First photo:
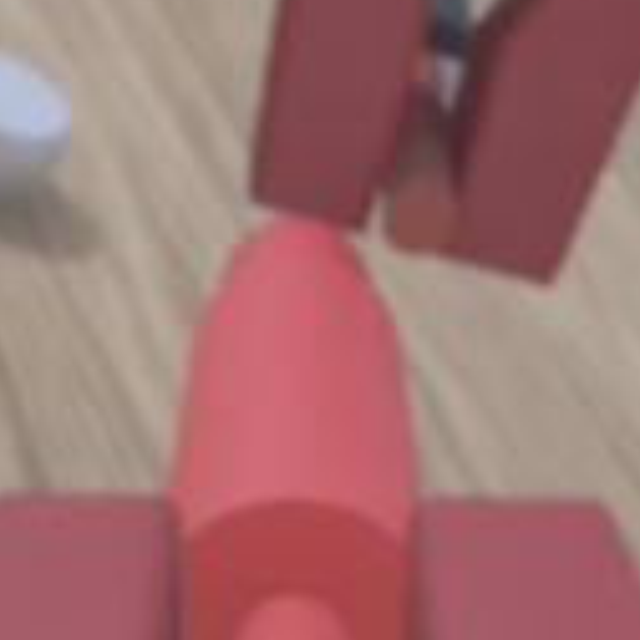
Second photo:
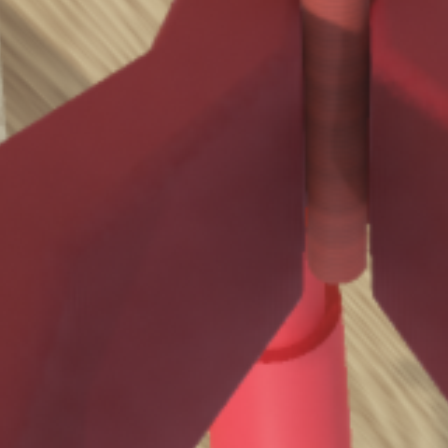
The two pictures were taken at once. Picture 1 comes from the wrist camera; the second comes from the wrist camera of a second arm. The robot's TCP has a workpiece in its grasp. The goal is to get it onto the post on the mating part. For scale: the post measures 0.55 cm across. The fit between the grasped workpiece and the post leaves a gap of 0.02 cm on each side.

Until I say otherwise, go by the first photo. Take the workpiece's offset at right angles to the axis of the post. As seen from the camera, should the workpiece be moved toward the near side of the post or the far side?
near
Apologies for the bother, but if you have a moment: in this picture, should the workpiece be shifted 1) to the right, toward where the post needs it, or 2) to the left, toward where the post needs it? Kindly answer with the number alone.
1
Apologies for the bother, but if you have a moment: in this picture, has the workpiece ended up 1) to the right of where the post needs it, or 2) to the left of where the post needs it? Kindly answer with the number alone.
2
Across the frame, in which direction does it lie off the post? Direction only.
left
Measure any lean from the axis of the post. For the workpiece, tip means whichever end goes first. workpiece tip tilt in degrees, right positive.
-2
